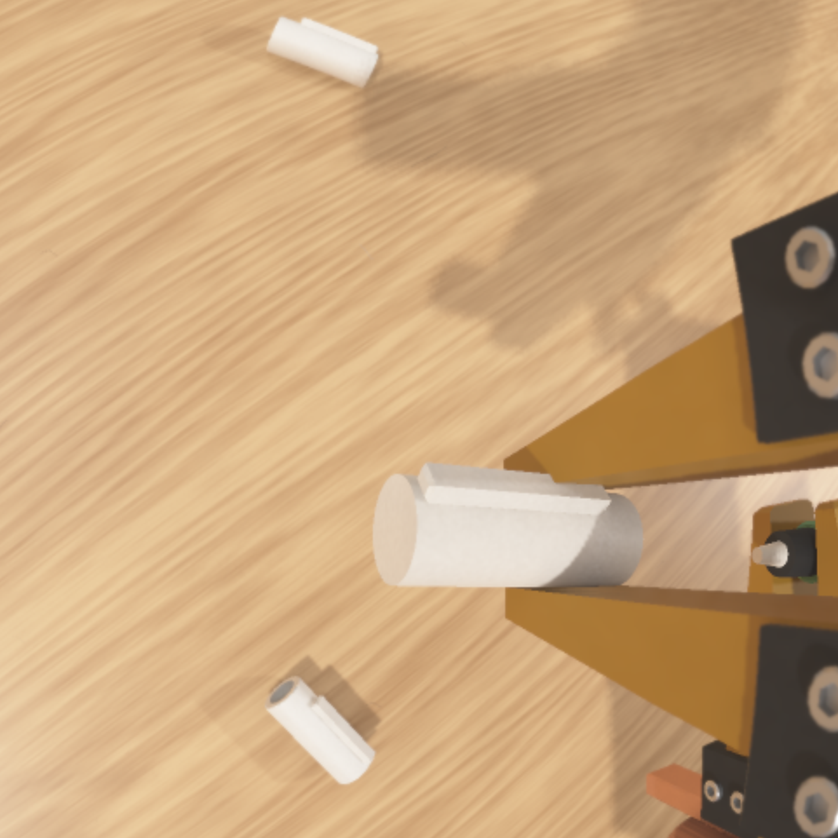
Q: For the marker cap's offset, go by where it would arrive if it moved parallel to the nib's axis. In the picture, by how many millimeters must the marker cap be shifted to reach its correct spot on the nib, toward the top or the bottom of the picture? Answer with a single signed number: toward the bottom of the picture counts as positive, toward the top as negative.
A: +3 mm

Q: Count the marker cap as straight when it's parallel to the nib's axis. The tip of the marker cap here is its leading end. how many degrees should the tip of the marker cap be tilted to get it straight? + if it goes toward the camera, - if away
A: +7°

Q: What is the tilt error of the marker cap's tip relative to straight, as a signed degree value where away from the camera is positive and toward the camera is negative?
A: +7°

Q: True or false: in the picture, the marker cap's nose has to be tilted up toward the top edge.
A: True
